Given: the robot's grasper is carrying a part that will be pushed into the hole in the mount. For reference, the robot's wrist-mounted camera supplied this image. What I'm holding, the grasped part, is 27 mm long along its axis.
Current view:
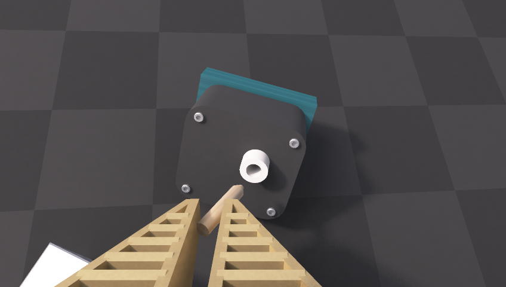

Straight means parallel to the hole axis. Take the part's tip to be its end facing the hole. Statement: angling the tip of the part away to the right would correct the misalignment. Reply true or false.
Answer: false
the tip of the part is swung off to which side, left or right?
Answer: right
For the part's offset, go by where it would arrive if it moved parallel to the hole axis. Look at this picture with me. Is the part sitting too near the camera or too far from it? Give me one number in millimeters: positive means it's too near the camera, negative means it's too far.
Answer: -4.5 mm
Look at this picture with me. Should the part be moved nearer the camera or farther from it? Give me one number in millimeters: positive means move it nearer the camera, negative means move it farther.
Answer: +4.5 mm
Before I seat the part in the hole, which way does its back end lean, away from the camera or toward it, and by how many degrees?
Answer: Away from the camera, by 4.8 degrees.
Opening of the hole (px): [253, 170]
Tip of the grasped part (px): [241, 187]
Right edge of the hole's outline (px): [261, 172]
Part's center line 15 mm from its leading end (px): [221, 208]
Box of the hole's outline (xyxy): [246, 164, 261, 177]
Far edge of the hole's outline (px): [252, 177]
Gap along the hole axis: 6.5 mm
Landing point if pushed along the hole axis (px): [243, 177]
